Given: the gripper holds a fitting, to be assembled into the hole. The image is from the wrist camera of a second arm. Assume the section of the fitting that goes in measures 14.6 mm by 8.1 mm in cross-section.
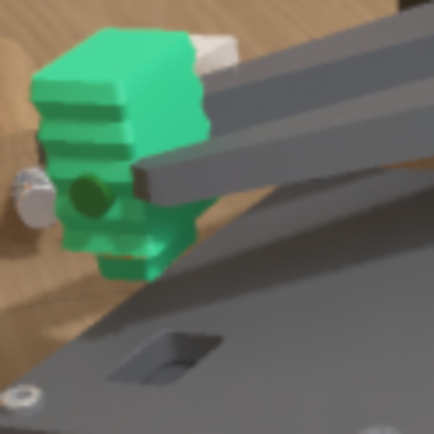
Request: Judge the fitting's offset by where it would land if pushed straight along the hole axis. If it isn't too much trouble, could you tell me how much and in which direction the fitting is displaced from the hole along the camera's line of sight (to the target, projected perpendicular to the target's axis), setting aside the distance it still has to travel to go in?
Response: 11.4 mm away from the camera
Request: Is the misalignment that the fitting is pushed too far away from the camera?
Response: Yes
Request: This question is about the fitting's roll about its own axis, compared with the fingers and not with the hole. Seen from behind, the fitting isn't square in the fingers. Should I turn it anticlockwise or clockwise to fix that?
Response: clockwise
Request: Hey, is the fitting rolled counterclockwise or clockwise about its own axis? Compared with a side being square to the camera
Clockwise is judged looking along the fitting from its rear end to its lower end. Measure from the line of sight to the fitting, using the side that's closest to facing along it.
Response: clockwise
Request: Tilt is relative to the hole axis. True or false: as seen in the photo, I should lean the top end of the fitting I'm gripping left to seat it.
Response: False
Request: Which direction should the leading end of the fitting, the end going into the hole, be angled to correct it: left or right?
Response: left
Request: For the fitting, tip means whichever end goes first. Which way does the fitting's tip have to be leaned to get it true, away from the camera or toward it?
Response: Toward
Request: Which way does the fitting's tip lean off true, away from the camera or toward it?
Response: Away
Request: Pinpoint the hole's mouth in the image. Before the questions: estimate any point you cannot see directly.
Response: [166, 356]
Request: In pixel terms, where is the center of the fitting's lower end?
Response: [150, 258]
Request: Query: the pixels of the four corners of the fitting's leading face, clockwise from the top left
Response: [100, 278], [151, 235], [198, 239], [150, 283]
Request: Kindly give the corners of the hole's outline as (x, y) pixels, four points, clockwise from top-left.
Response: [101, 379], [164, 329], [228, 335], [168, 386]
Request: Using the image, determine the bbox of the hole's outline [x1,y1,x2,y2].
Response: [101, 329, 228, 386]
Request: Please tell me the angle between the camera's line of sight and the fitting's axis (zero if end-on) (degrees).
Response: 66°
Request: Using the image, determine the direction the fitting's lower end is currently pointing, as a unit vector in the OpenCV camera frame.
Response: [0.09, 0.88, 0.47]
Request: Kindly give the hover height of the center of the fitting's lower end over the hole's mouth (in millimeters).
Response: 10.0 mm
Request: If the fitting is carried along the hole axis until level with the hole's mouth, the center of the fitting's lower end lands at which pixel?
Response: [160, 325]
